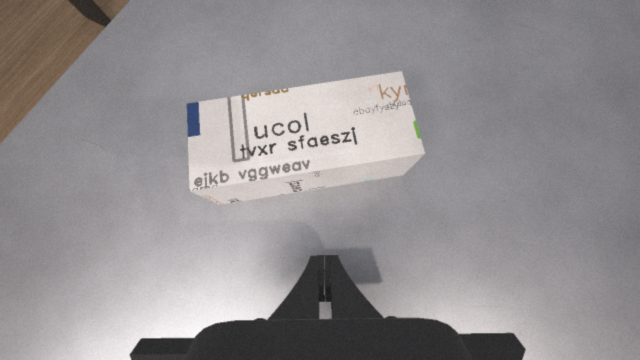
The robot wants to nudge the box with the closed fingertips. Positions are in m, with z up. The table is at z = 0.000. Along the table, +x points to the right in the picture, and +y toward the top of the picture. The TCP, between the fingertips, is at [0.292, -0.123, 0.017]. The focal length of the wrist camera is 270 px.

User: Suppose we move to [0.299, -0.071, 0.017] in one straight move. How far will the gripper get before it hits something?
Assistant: About 0.036 m

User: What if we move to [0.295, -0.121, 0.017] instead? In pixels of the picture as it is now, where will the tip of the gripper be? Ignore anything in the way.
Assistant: [329, 258]

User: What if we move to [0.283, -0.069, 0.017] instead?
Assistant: [304, 149]

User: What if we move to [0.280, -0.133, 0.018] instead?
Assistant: [295, 285]
